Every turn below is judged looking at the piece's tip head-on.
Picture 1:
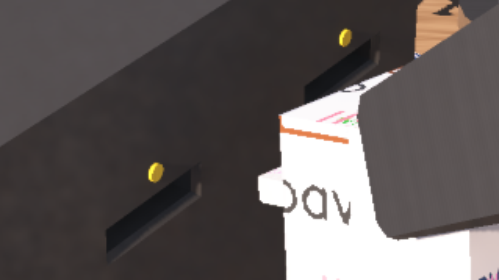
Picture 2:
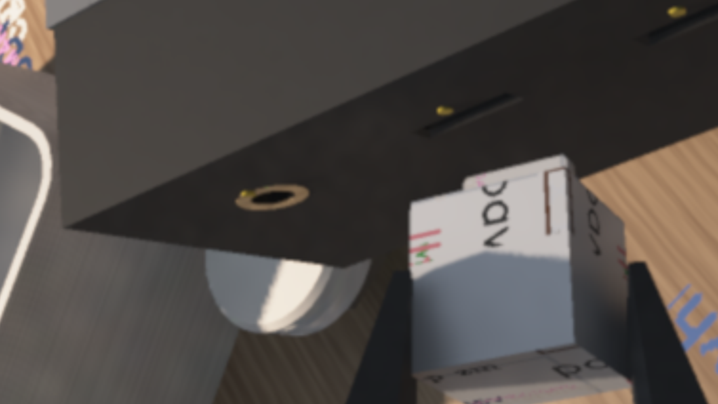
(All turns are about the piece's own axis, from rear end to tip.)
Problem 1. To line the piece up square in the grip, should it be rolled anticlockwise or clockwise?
Anticlockwise

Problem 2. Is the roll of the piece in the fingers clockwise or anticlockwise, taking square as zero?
Clockwise
